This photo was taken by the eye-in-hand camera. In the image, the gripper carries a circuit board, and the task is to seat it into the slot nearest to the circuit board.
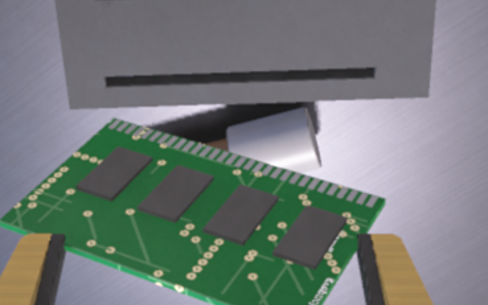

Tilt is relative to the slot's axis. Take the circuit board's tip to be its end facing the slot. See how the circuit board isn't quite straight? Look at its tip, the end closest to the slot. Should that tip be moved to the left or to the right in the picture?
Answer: Left
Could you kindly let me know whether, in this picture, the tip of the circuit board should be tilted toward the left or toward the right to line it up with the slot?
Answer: The tip should be tilted toward the left.
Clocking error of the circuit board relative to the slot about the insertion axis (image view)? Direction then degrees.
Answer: CW 2 deg
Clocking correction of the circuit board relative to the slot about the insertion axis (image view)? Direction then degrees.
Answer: CCW 2 deg
